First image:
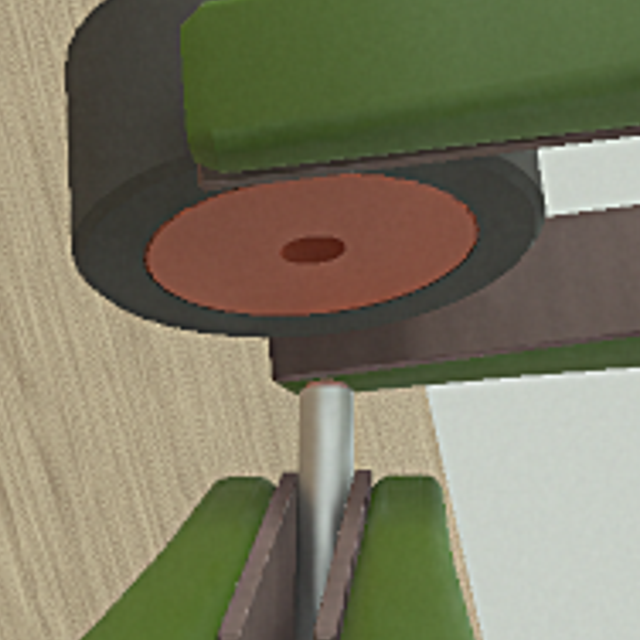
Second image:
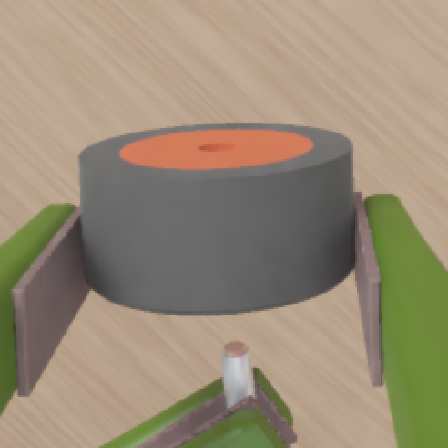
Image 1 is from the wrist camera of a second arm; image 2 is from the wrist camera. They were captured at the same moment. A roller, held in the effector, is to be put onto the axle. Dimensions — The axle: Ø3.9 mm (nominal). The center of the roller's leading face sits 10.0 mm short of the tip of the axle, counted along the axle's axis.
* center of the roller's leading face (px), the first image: (313, 250)
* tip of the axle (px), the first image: (326, 385)
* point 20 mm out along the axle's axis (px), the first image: (331, 125)
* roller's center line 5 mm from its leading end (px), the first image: (307, 188)
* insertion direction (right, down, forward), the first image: [0.01, 0.92, -0.38]
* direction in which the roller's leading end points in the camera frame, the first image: [0.12, 0.88, -0.45]
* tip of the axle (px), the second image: (234, 346)
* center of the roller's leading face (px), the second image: (221, 270)
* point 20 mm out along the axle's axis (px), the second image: (215, 198)
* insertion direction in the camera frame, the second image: [0.11, 0.98, 0.19]
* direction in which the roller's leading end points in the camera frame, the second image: [0.03, 1.00, 0.08]
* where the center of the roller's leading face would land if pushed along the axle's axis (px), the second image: (230, 342)
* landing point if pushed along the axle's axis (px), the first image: (310, 383)
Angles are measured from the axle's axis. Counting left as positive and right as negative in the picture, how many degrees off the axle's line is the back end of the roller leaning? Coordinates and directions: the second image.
-5°
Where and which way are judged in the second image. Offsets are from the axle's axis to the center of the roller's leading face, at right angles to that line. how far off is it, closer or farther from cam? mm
farther, 1.2 mm
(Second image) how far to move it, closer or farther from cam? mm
closer, 1.2 mm
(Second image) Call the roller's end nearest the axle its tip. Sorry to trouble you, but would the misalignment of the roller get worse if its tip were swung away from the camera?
No
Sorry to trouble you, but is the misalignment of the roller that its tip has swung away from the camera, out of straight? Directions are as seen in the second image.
No
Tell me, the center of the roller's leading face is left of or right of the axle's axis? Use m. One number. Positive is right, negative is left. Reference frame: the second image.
-0.0004
